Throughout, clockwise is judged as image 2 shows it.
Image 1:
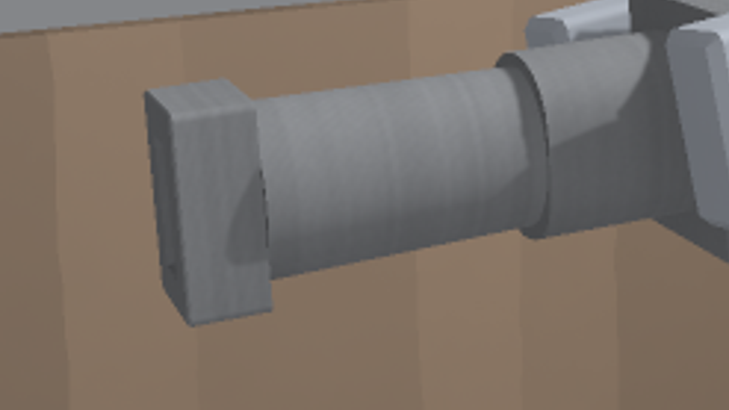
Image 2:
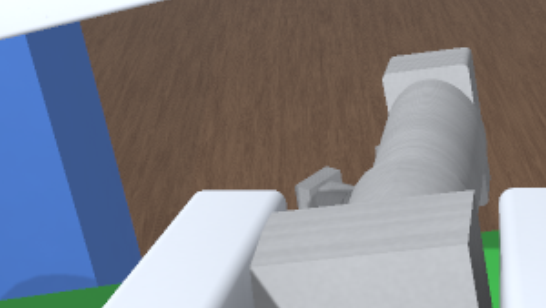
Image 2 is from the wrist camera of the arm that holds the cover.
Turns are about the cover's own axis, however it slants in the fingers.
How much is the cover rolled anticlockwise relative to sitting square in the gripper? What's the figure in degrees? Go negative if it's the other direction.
8

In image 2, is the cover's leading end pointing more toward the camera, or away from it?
Away

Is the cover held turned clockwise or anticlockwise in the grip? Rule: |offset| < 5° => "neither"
Anticlockwise
